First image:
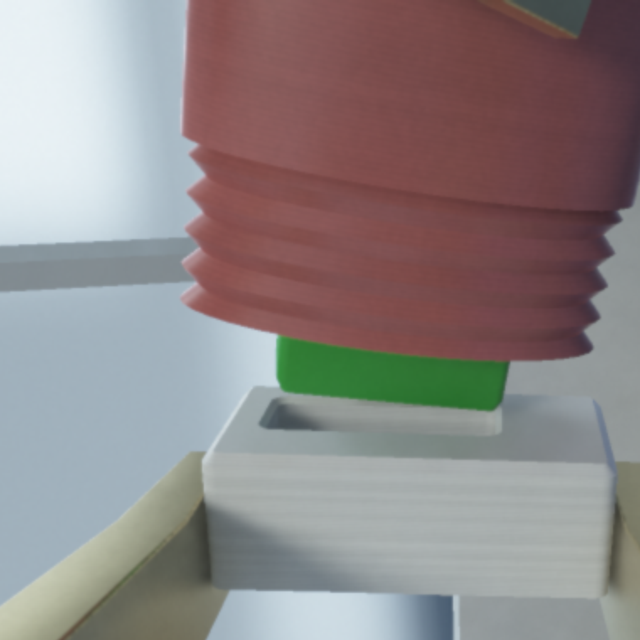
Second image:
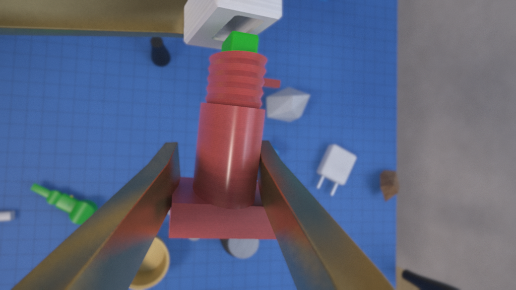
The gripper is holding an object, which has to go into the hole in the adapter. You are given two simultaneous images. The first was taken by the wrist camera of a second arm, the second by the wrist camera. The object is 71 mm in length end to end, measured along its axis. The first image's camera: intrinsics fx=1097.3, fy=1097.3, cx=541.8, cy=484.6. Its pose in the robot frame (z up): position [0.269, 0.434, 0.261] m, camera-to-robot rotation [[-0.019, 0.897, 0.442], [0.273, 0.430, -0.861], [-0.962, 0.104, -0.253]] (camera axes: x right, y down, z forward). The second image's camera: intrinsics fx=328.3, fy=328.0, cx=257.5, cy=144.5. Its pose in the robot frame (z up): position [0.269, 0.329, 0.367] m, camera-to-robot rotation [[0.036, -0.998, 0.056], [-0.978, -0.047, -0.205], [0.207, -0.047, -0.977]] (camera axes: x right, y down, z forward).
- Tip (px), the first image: [387, 386]
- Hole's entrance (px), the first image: [383, 415]
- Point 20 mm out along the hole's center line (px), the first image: [382, 245]
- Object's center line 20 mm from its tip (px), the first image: [411, 219]
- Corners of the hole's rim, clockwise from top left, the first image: [278, 397], [495, 404], [495, 434], [262, 426]
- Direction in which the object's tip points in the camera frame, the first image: [-0.19, 0.88, 0.43]
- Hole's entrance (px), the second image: [236, 30]
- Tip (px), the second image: [239, 39]
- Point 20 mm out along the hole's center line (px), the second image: [235, 83]
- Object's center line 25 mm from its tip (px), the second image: [232, 104]
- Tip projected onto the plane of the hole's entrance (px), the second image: [239, 31]
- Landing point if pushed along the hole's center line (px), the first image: [388, 411]
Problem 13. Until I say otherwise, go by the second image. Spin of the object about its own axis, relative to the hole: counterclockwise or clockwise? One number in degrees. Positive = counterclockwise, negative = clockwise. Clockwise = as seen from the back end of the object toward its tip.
+10.9
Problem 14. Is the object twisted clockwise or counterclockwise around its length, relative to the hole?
Counterclockwise
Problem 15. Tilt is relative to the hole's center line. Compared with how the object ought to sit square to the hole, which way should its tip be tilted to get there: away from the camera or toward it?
Away from the camera
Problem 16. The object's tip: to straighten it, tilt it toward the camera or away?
Away, by 6.6°.
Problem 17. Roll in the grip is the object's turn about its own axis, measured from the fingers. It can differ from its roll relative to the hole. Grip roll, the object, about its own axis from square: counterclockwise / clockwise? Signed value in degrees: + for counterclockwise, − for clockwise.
-9.6
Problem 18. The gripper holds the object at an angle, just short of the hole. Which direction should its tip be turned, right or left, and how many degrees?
Left, 5.7 degrees
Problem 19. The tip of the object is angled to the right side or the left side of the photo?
It is angled to the right side.
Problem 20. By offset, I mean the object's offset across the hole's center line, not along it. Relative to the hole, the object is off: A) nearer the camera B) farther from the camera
B
